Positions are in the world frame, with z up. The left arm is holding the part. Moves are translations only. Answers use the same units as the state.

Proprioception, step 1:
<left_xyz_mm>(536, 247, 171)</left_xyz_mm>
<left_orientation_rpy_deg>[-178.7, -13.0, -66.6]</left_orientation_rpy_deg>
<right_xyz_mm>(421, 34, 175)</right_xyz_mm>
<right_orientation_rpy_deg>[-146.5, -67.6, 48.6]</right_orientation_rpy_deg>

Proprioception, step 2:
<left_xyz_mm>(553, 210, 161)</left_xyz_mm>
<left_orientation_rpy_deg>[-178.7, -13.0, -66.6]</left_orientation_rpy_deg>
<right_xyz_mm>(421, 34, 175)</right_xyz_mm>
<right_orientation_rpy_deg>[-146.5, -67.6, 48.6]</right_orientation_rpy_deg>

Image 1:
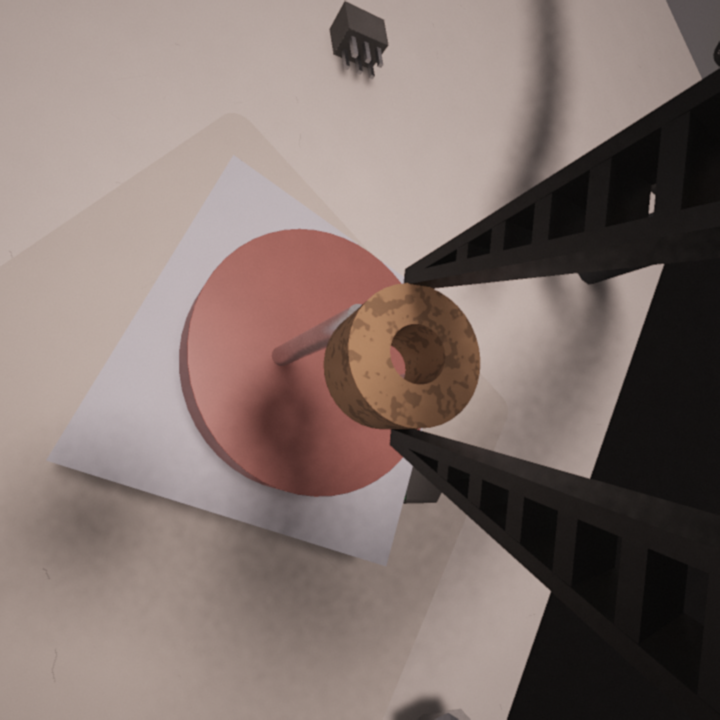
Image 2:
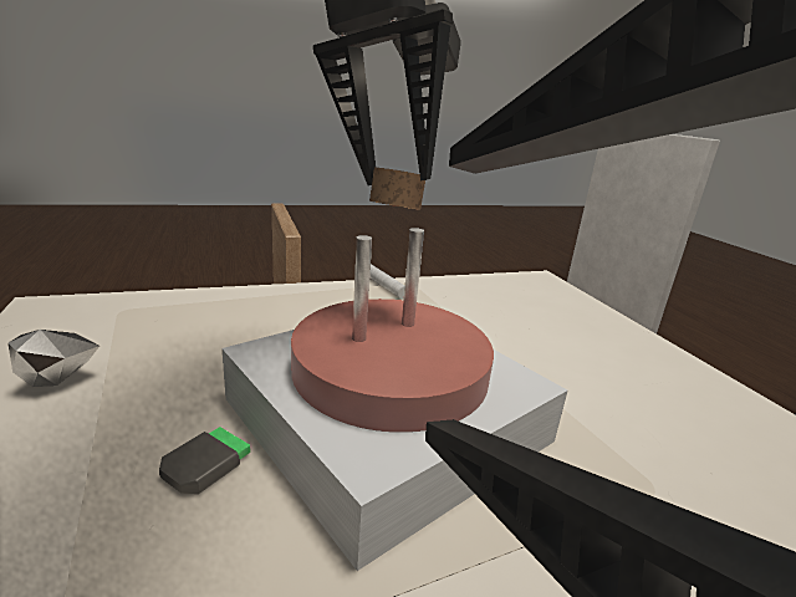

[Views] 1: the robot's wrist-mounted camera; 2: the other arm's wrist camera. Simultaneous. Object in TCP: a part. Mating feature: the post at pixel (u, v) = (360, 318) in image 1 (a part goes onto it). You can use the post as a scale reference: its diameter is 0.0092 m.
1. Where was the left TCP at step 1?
(536, 247, 171)

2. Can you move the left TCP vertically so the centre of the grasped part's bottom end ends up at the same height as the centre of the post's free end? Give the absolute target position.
(553, 210, 148)

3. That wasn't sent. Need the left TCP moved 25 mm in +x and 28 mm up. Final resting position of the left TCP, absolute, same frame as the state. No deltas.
(578, 210, 189)
